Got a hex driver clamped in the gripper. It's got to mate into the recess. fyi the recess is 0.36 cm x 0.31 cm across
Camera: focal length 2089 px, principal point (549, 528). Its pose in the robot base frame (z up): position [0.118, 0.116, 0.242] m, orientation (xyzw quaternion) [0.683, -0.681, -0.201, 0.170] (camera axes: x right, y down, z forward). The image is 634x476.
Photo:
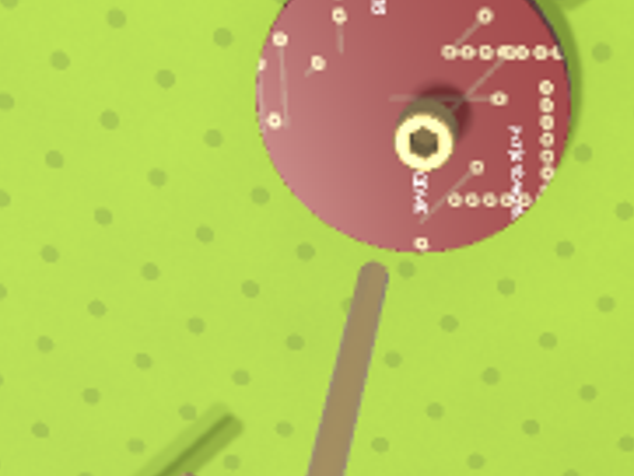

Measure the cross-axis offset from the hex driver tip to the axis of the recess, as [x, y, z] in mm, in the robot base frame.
[1.9, -2.0, 0.0]
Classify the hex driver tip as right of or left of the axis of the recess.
left
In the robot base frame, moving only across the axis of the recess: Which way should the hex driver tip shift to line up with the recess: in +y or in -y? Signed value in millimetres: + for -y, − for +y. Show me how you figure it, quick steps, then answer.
Move right ≈ 1.3 mm, along [-0.29, -0.96, 0.00]
Move away from the camera ≈ -2.4 mm, along [-0.96, 0.29, 0.00]
y: 1.3 × -0.96 + -2.4 × 0.29 = -1.9 mm
Answer: +1.9
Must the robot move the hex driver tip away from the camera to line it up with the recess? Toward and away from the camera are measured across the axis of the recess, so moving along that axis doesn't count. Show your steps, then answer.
Tip at (374, 273), recess at (423, 143)
Gap along the axis ≈ 33.7 mm
Pushed straight in, it lands at (407, 158)
Its miss has a component of 19.3 px away from the camera
Scale that way ≈ 8.03 px/mm
Offset = 19.3 / 8.03 = 2.4 mm
Answer: no
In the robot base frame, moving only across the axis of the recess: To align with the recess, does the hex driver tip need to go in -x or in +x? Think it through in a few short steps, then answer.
Move right ≈ 1.3 mm, along [-0.29, -0.96, 0.00]
Move away from the camera ≈ -2.4 mm, along [-0.96, 0.29, 0.00]
x: 1.3 × -0.29 + -2.4 × -0.96 = 1.9 mm
Answer: +x
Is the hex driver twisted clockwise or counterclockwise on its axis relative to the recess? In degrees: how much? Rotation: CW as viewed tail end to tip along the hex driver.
Hard to tell from this view: probably between 13 degrees clockwise and 18 degrees counterclockwise. A closer look or another angle would help.
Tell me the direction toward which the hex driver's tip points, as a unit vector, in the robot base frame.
[0.04, 0.01, -1.00]
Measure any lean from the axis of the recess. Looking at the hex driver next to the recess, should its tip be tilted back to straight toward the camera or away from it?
Its tip should be tilted back away from the camera.
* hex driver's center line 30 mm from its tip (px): (340, 415)
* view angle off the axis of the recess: 21 degrees
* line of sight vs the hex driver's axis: 26 degrees
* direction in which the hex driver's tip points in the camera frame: [0.03, -0.54, 0.84]
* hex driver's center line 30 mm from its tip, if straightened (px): (337, 404)
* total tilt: 2 degrees
